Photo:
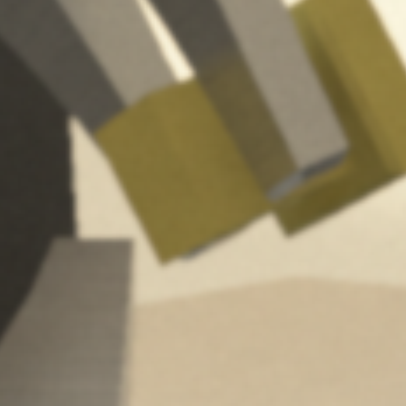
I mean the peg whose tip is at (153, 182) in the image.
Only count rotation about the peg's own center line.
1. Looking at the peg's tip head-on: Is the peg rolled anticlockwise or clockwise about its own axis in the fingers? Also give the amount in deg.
clockwise, 3.3°

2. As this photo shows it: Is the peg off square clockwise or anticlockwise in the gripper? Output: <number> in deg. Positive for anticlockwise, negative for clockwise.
-3.3

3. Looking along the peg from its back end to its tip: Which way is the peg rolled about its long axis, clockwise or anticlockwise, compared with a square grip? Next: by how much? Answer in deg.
anticlockwise, 3.3°
